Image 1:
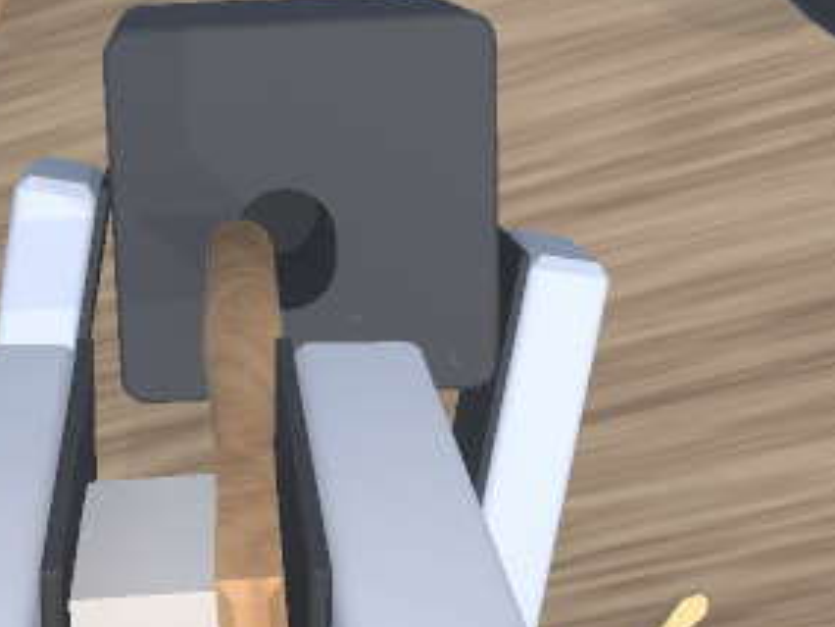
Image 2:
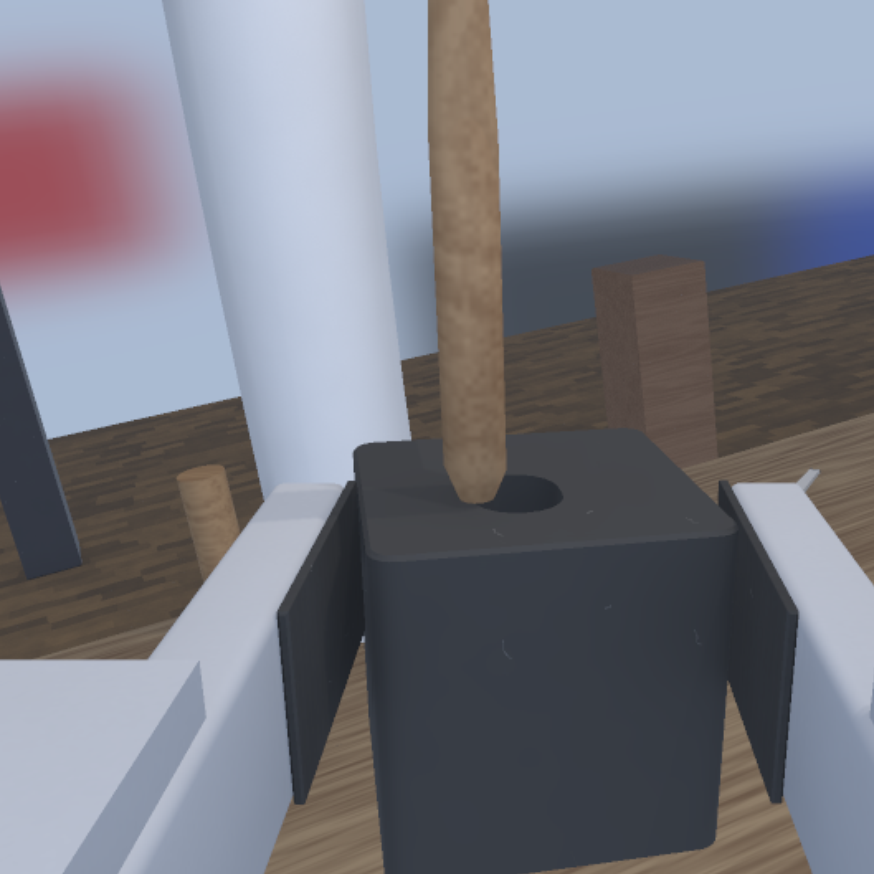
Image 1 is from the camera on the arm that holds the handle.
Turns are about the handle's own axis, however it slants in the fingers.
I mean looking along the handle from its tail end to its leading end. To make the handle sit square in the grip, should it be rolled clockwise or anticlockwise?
Clockwise
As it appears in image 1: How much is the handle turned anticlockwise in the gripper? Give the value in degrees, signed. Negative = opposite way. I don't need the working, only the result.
5
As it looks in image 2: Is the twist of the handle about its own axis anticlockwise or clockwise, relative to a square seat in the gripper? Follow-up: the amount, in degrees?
Anticlockwise, 5 deg
